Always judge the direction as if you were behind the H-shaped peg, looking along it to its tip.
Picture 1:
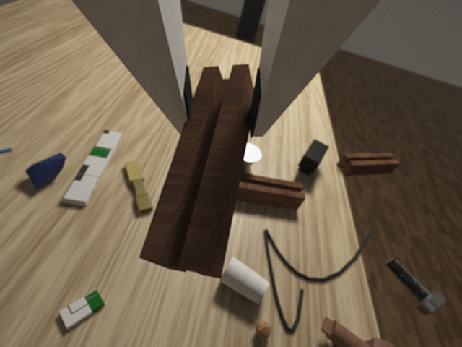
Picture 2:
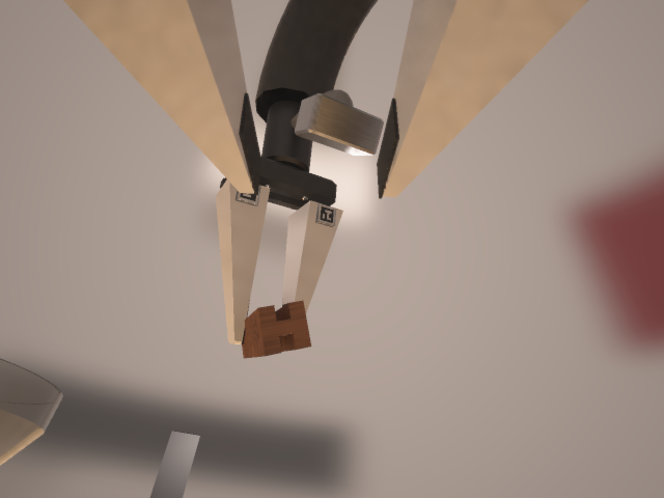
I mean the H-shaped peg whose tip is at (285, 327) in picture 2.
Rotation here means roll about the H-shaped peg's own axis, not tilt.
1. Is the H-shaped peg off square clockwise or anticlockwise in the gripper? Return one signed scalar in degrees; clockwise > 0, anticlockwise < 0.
16
